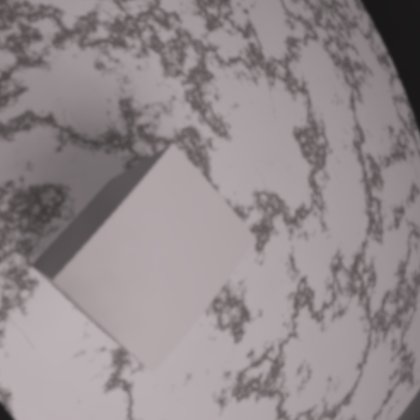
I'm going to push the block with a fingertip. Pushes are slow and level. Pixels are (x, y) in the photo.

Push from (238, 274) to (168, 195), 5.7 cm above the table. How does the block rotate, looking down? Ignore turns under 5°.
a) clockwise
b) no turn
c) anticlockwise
c
